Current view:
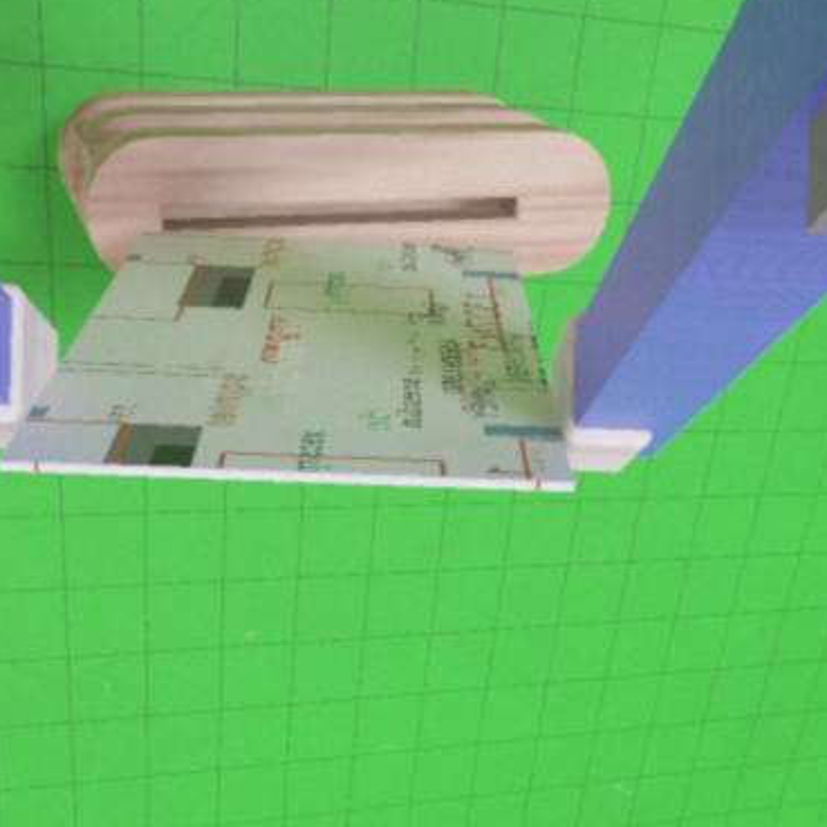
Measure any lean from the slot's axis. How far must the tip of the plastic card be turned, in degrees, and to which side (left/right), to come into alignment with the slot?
17 degrees, left
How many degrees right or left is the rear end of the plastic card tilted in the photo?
17° left.
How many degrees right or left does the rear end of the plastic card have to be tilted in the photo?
17° right.
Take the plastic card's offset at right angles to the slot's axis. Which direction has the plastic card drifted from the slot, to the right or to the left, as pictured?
It has drifted to the left.
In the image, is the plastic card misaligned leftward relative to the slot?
Yes
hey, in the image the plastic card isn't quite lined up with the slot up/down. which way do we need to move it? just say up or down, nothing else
up
